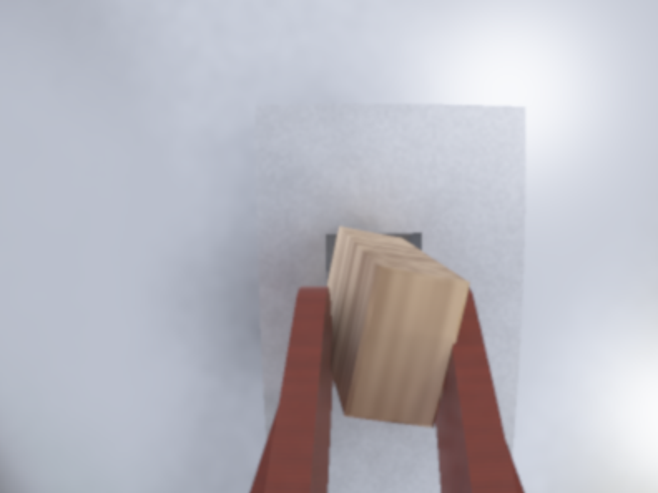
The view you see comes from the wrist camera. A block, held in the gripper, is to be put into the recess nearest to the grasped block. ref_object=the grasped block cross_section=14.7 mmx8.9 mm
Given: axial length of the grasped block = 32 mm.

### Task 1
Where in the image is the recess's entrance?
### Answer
(374,300)
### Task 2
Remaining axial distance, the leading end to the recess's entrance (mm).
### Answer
Can't tell exactly when looking along the axis: about 0 to 5 mm. A look from the side would settle it.
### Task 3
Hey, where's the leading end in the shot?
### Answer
(359,283)
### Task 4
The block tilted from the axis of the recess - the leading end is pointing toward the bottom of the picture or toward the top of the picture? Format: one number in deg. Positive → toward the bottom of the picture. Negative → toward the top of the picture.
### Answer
0
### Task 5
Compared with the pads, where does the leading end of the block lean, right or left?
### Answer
Left
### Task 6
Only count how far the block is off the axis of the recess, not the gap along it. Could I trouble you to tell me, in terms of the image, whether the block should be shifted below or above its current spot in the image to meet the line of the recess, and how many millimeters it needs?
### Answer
Below, 3.3 mm
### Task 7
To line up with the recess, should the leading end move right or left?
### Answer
Right
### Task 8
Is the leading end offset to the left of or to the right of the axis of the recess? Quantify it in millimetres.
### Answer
2.3 mm left
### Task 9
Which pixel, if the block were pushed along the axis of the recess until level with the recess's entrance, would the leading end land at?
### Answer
(358,278)
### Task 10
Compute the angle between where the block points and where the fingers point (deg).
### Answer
30
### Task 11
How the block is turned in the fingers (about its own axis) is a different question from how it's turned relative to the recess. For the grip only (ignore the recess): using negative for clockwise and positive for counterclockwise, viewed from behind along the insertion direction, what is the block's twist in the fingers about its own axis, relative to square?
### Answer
-12°
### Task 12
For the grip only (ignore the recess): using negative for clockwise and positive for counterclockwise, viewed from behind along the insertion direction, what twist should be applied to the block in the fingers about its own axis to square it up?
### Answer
12°
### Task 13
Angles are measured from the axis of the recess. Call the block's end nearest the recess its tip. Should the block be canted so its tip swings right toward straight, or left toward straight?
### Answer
Right
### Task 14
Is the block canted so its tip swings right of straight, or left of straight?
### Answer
Left
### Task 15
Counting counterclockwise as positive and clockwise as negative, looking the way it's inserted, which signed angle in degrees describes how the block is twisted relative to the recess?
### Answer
-12°
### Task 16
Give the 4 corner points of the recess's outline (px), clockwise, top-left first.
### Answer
(325,233), (422,232), (420,362), (327,365)
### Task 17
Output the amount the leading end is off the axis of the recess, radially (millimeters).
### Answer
4.0
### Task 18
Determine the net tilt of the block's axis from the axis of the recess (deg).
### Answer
5
